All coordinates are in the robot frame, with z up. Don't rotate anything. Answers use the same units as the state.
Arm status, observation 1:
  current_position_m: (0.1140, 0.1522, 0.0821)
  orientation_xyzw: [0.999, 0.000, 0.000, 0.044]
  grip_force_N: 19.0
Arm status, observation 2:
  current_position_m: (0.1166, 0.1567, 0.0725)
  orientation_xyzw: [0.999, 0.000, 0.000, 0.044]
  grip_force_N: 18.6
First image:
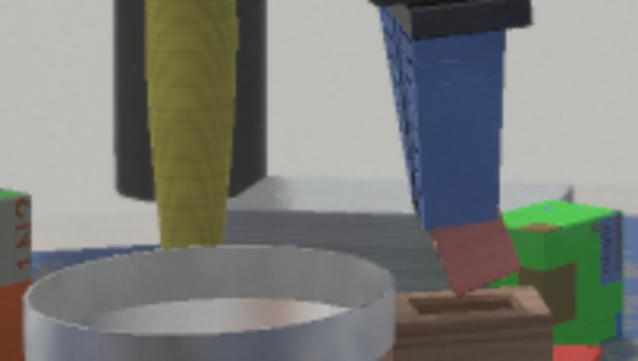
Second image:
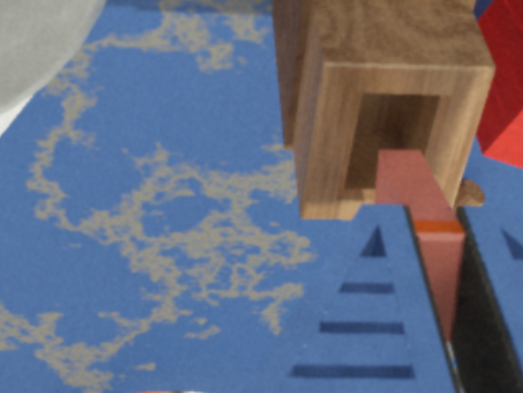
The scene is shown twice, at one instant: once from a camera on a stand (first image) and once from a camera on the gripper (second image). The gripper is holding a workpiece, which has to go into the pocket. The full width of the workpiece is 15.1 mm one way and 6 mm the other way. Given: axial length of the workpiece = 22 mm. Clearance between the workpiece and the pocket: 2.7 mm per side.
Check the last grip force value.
18.6 N
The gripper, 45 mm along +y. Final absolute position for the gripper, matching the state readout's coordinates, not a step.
(0.1166, 0.2017, 0.0725)
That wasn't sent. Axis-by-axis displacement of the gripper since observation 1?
(0.0026, 0.0045, -0.0096)
